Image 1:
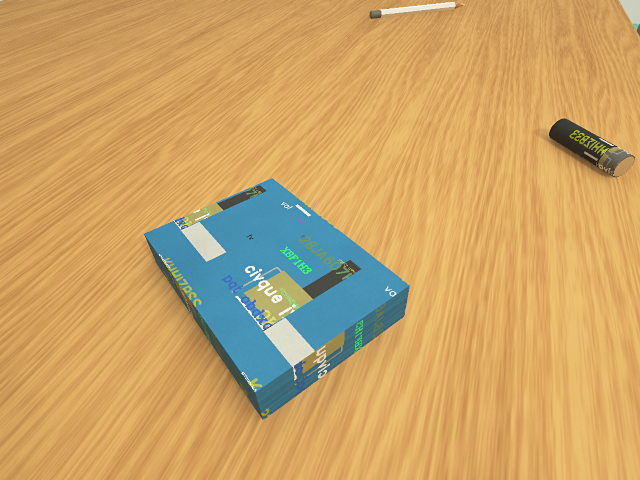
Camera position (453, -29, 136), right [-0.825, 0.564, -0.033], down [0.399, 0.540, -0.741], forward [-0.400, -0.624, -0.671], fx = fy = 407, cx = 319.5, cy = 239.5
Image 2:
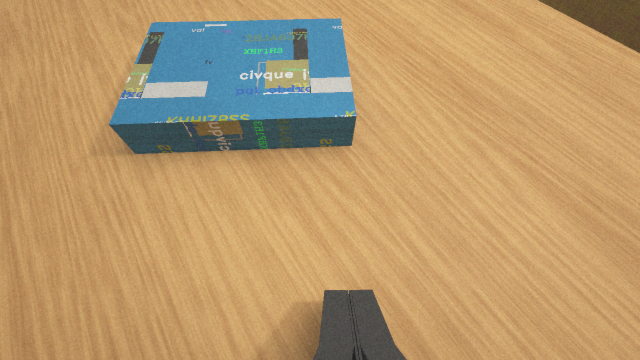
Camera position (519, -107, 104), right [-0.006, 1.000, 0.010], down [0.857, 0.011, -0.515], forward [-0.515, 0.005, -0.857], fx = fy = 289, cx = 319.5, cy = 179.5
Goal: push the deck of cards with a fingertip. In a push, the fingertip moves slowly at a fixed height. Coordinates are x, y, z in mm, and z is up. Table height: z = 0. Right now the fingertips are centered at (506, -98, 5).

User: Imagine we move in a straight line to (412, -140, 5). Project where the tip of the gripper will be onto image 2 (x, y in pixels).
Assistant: (251, 94)

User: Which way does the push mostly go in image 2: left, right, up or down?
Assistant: up

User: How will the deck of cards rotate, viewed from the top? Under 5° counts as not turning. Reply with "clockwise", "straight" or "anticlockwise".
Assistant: straight

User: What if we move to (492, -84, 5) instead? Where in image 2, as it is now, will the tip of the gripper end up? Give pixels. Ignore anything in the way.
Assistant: (385, 261)

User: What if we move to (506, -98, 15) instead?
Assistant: (351, 300)

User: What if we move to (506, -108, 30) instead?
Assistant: (316, 291)
